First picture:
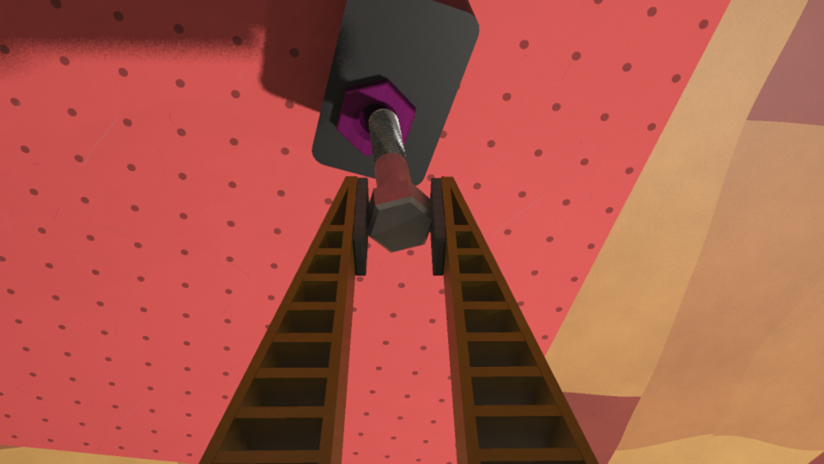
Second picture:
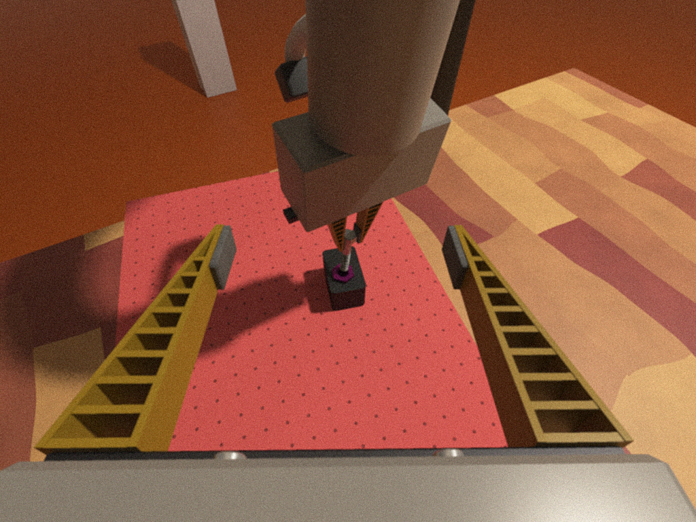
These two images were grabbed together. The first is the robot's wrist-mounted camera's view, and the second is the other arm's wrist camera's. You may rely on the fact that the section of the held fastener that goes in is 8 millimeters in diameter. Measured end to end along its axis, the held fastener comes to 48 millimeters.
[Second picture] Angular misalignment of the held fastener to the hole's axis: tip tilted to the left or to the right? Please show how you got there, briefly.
Tip at (344, 268)
30 mm back along its center line: (346, 247)
If it were straight, that would be at (343, 248)
The difference has a component of 3.3 px to the right
At about 1.12 px/mm, that's 3.3 / 1.12 = 2.9 mm
Its rear end leans asin(2.9 / 30) = 6° that way, so its tip points to the left
Final answer: left
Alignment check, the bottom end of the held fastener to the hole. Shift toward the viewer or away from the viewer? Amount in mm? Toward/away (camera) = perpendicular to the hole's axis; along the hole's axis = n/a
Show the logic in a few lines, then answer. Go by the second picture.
The second picture: tip at (344, 268), hole at (342, 271)
The first picture: tip at (383, 121), hole at (375, 121)
Let g be the gap along the axis, d the offset away from the second picture's camera, and s the offset to the right in the second picture
s ≈ 1.3 mm
In the second picture it looks 3.6 mm out along the axis: 0.58 g + 0.81 d = 3.6
In the first picture it looks -0.2 mm out along the axis: 0.41 g - 0.84 d + 0.35 s = -0.2
Solving: g = 3.0 mm, d = 2.3 mm
Final answer: toward, 2.3 mm
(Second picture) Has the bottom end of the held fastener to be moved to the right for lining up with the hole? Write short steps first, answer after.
Tip at (344, 268), hole at (342, 271)
Gap along the axis ≈ 3.1 mm
Pushed straight in, it lands at (344, 269)
Its miss has a component of 1.4 px to the right
Scale that way ≈ 1.04 px/mm
Offset = 1.4 / 1.04 = 1.3 mm
Final answer: no
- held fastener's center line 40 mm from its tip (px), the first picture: (397, 205)
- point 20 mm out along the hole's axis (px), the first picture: (372, 155)
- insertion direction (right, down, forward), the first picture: [-0.02, -0.58, 0.81]
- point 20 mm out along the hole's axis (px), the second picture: (342, 259)
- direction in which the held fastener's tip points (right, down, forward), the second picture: [-0.10, 0.62, 0.78]
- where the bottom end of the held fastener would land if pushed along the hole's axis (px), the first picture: (383, 117)
